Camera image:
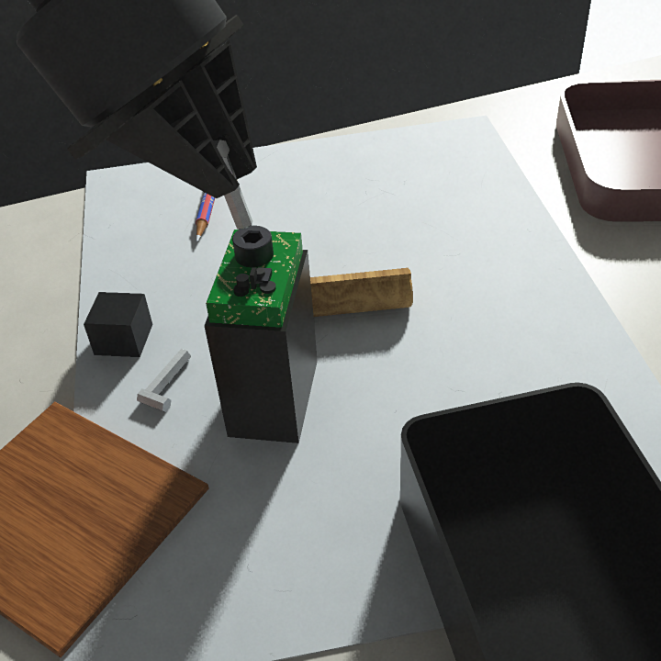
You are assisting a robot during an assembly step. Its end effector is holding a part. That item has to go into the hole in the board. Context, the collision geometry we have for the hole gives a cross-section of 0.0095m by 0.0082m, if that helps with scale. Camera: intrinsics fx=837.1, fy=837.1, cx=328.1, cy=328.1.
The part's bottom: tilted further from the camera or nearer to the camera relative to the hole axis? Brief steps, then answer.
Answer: Bottom at (245, 226)
10 mm back along its center line: (238, 207)
If it were straight, that would be at (242, 208)
The difference has a component of 3.5 px further from the camera
At about 1.22 px/mm, that's 3.5 / 1.22 = 2.9 mm
Its tail end leans asin(2.9 / 10) = 17° that way, so its bottom points nearer to the camera
So: nearer
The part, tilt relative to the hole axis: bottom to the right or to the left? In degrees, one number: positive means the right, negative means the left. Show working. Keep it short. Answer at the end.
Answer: Bottom at (245, 226)
10 mm back along its center line: (238, 207)
If it were straight, that would be at (242, 208)
The difference has a component of 4.5 px to the left
At about 2.12 px/mm, that's 4.5 / 2.12 = 2.1 mm
Its tail end leans asin(2.1 / 10) = 12° that way, so its bottom points to the right
So: 12
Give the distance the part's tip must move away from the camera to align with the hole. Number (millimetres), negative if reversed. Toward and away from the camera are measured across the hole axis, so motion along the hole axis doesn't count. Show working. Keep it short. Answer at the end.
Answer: Bottom at (245, 226), hole at (251, 236)
Gap along the axis ≈ 9.4 mm
Pushed straight in, it lands at (247, 241)
Its miss has a component of 4.2 px nearer to the camera
Scale that way ≈ 1.23 px/mm
Offset = 4.2 / 1.23 = 3.4 mm
So: 3.4
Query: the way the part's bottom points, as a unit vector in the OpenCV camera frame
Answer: [0.30, 0.84, 0.46]
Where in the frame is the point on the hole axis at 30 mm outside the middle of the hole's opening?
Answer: (244, 185)
